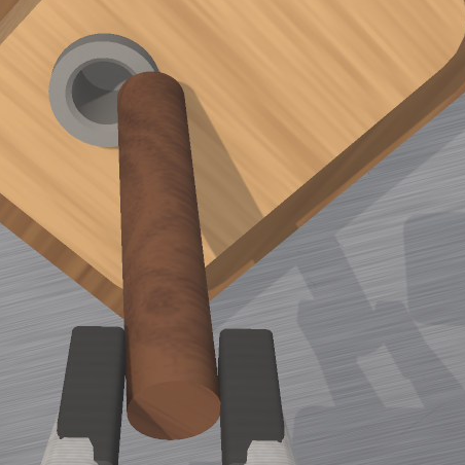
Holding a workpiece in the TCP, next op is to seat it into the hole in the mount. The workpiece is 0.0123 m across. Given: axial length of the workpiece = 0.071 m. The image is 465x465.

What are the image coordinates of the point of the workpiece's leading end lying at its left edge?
(117, 97)
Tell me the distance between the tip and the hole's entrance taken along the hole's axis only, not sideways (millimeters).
3.4
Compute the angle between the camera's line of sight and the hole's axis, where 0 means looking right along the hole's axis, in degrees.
23
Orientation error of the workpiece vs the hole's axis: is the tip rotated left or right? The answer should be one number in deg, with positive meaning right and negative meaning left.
-5
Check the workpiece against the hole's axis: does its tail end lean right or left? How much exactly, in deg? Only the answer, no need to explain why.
5° right
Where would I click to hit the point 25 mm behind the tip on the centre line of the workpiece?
(157, 187)
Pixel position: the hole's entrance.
(104, 95)
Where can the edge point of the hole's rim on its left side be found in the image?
(71, 91)
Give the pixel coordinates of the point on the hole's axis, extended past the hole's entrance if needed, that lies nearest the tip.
(103, 103)
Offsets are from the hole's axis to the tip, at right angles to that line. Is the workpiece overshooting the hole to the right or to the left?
right
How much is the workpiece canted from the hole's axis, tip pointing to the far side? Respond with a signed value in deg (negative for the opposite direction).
-10
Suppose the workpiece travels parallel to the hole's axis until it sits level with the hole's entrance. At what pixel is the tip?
(151, 93)
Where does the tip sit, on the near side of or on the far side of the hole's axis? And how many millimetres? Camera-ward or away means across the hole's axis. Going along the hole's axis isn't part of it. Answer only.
1.7 mm to the near side
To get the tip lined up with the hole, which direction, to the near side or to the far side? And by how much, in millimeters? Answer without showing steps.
1.7 mm to the far side
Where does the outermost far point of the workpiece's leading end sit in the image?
(146, 128)
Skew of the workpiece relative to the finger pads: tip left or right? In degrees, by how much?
4° left
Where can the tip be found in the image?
(151, 100)
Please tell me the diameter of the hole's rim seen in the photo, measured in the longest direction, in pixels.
68
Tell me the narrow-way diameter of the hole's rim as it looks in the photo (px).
63
